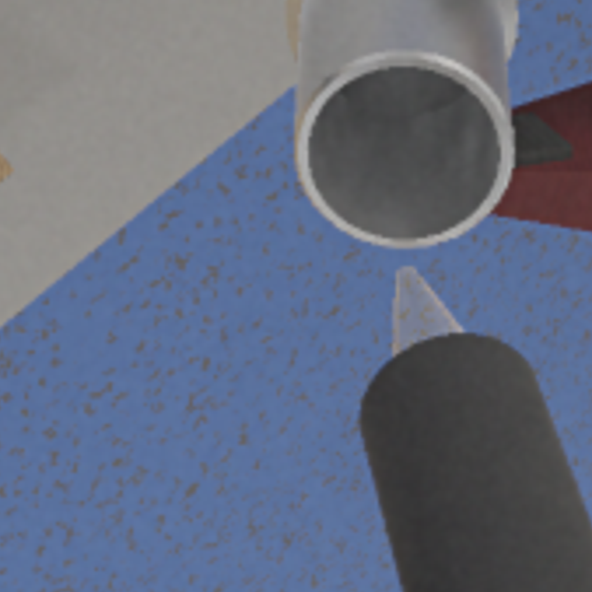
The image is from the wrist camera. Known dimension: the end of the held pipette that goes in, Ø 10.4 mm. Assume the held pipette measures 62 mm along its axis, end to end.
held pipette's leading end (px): (406, 275)
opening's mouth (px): (404, 157)
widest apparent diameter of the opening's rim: 193 px
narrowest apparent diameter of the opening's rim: 172 px
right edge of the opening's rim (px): (500, 156)
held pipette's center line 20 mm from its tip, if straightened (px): (408, 416)
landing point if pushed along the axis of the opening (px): (406, 261)

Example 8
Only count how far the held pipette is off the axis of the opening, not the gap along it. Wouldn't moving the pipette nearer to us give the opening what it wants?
Yes

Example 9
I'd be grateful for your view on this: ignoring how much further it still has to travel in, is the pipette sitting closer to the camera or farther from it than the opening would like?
farther

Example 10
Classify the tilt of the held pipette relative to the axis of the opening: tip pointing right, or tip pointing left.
left

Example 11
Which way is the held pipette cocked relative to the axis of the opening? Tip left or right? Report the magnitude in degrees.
10° left

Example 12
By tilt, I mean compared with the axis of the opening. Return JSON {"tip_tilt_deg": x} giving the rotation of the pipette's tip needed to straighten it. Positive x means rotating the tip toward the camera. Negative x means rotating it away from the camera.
{"tip_tilt_deg": 4}

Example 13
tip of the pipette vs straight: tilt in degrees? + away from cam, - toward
+4°
